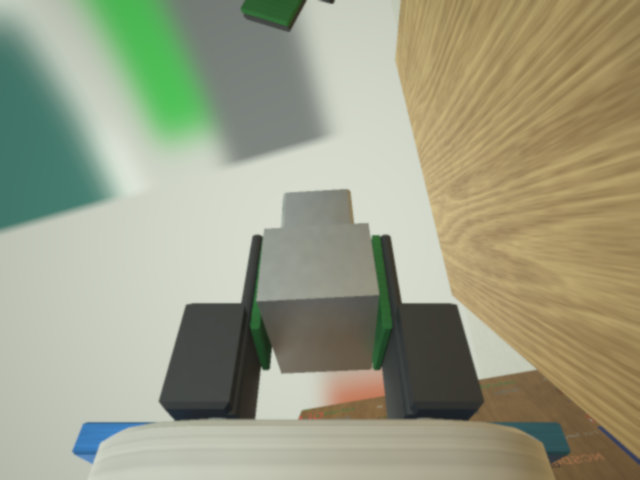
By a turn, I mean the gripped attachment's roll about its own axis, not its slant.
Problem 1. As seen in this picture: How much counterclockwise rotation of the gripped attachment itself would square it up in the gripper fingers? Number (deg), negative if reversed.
-3
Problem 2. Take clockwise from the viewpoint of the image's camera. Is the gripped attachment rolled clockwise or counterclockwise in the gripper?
counterclockwise
